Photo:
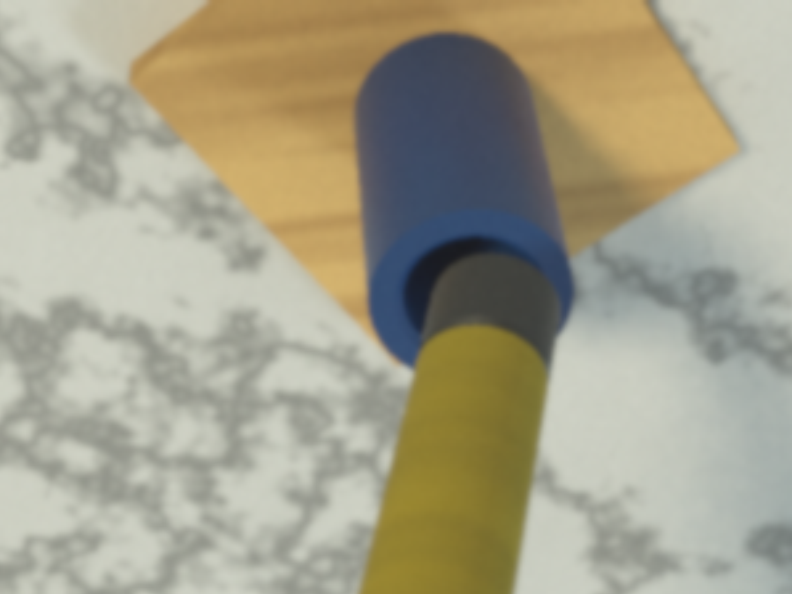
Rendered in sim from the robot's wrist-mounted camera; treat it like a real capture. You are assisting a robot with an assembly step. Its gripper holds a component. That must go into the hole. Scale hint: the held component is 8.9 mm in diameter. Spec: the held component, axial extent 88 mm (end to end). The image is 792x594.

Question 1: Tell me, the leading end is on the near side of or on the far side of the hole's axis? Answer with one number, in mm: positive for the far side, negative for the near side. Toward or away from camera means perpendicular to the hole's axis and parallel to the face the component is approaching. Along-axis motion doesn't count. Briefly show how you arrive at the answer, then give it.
Leading end at [498, 299], hole at [471, 300]
Gap along the axis ≈ 10.9 mm
Pushed straight in, it lands at [483, 212]
Its miss has a component of 84.4 px to the near side
Scale that way ≈ 11.28 px/mm
Offset = 84.4 / 11.28 = 7.5 mm
So: -7.5
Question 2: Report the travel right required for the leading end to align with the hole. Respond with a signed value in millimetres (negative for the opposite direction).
-1.9
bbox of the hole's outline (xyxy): [402, 240, 539, 355]
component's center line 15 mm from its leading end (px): [468, 443]
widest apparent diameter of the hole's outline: 137 px
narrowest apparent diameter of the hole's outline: 113 px
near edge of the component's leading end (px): [491, 257]
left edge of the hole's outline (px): [403, 311]
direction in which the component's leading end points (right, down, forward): [0.16, -0.74, 0.66]
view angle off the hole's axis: 36 degrees
